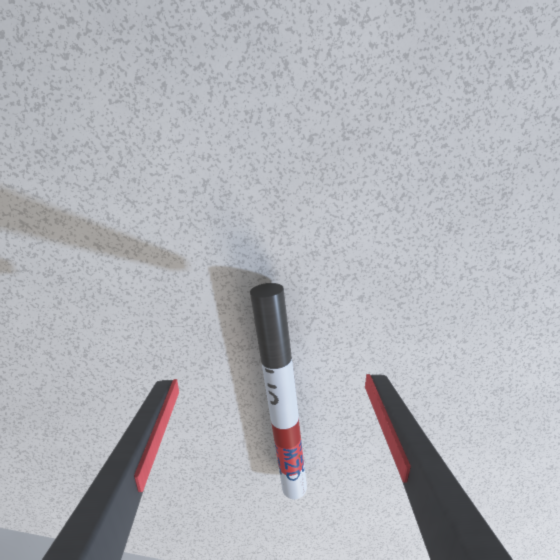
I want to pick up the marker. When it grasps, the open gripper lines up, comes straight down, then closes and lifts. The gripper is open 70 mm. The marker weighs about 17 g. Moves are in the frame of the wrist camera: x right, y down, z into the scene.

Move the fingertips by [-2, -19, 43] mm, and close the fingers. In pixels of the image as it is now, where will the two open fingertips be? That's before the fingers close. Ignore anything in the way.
[201, 319] and [339, 316]

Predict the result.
It's held firmly, and lifts cleanly.

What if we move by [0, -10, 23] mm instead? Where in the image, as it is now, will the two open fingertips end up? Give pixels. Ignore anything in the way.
[194, 346] and [351, 342]

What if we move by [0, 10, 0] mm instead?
[178, 411] and [365, 406]
